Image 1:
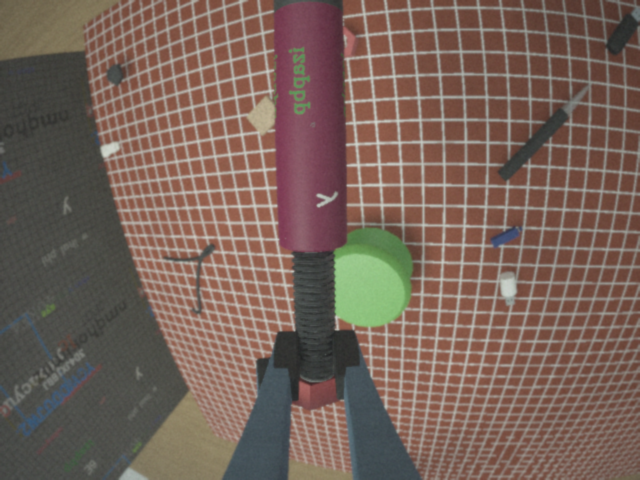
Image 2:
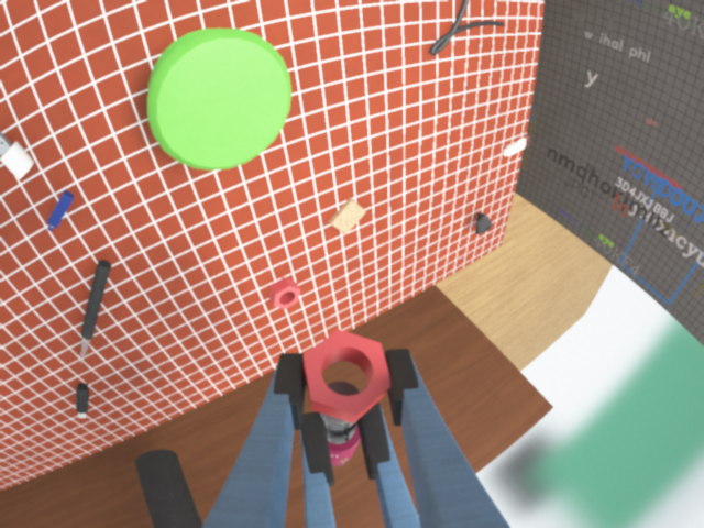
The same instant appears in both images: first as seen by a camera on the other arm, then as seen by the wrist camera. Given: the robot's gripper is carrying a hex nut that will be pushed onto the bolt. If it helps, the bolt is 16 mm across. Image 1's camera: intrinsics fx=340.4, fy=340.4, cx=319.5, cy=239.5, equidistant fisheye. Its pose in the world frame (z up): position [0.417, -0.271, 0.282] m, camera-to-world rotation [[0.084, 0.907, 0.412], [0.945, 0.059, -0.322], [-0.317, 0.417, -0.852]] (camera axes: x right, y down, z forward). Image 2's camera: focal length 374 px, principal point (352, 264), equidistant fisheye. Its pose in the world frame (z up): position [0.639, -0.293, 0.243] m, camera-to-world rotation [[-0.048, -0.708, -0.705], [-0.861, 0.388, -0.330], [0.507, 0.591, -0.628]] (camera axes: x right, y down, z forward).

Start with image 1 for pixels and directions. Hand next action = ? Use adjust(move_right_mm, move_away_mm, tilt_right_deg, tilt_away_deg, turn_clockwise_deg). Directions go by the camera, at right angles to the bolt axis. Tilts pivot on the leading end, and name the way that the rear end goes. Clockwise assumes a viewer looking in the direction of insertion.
adjust(2.0, -6.3, 3, 1, 0)
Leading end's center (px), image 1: (311, 365)
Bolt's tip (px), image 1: (316, 371)
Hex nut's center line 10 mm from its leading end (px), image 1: (311, 383)
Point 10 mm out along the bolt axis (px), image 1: (317, 390)
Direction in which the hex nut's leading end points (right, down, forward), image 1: [0.03, -0.97, -0.22]
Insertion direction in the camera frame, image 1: [-0.02, -0.97, -0.24]
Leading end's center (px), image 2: (343, 383)
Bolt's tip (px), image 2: (340, 401)
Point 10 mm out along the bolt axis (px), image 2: (341, 394)
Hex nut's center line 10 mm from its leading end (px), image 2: (346, 374)
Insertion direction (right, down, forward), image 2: [-0.05, 0.58, 0.82]
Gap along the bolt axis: 1 mm
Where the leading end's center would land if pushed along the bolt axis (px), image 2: (343, 383)
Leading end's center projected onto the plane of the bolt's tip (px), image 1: (311, 363)
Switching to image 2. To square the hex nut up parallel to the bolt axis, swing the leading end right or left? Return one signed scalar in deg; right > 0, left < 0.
3
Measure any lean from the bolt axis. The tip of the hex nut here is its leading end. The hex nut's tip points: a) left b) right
a
